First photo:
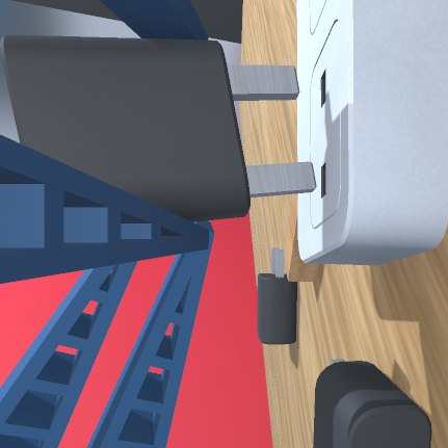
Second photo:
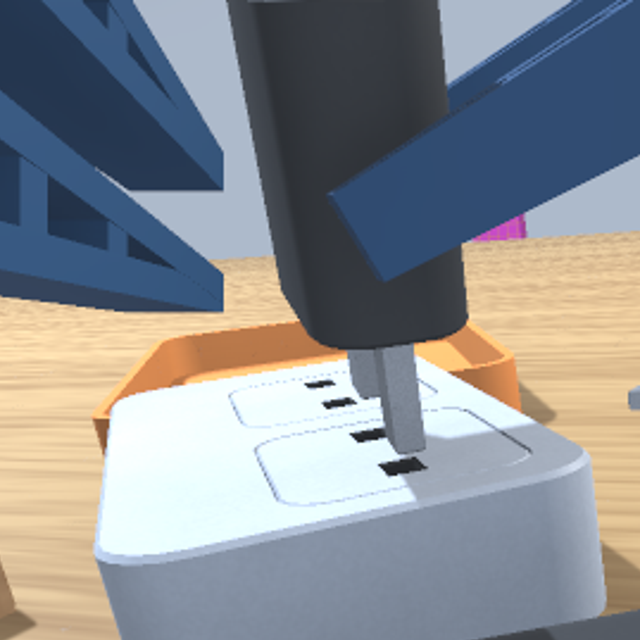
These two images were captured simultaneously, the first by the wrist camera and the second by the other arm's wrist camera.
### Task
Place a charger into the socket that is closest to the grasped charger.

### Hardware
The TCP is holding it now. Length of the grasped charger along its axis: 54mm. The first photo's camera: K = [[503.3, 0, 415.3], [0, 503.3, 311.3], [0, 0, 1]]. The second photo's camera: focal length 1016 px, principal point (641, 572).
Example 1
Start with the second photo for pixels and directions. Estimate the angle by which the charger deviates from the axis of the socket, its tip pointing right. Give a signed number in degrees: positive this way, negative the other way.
-2

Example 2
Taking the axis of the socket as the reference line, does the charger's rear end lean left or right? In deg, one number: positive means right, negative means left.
2

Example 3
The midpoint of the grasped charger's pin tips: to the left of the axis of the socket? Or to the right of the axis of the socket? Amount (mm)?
right, 1 mm

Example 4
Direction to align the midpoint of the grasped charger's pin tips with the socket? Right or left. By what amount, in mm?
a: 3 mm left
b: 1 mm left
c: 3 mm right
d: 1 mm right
b

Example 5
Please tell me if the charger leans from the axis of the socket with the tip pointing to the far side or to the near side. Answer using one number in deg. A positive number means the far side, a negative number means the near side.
10

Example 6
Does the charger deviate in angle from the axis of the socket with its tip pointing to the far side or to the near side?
far side
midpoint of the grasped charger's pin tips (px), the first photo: (305, 130)
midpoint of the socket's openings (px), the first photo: (323, 134)
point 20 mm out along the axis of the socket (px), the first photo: (235, 123)
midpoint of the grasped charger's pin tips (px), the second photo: (387, 417)
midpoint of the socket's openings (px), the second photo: (385, 449)
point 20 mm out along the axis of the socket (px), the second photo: (359, 309)
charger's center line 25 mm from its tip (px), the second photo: (361, 240)
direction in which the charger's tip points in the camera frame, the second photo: [0.00, 0.85, 0.52]
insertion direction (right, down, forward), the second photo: [0.09, 0.92, 0.38]
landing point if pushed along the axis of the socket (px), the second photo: (392, 448)
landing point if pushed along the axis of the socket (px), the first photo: (324, 132)
